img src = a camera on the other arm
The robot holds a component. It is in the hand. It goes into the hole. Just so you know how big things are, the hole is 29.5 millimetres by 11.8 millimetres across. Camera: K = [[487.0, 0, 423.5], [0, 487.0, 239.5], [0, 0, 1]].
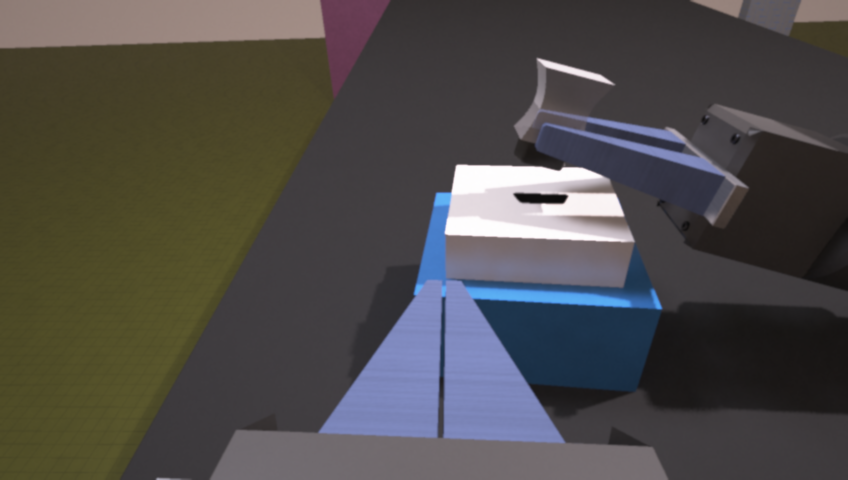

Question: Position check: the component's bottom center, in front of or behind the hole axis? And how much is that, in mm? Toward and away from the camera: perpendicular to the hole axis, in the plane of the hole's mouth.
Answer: in front, 1.0 mm

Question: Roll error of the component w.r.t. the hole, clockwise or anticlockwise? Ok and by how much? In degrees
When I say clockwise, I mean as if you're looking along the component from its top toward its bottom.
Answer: anticlockwise, 5.4 deg

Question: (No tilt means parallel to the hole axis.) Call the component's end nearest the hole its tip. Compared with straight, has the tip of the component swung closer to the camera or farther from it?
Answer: closer

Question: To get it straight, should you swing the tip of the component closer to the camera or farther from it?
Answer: farther

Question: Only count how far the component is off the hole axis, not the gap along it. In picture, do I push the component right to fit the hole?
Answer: Yes

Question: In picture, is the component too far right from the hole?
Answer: No

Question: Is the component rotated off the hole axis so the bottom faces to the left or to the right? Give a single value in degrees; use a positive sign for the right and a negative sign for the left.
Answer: -14.1

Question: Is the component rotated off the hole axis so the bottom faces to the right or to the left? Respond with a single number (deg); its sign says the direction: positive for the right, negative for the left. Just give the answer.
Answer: -14.1

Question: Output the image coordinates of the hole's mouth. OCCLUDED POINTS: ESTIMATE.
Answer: [541, 198]

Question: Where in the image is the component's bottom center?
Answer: [539, 164]

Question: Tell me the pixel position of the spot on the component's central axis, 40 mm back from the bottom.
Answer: [569, 85]

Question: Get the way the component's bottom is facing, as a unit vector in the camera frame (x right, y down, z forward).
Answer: [-0.23, 0.85, 0.48]

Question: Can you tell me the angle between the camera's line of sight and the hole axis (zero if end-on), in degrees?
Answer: 61.1 deg

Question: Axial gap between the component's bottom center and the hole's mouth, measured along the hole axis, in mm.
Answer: 20.2 mm

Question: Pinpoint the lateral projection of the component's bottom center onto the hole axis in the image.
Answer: [545, 163]

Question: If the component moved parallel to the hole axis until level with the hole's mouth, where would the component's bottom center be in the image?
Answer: [535, 199]
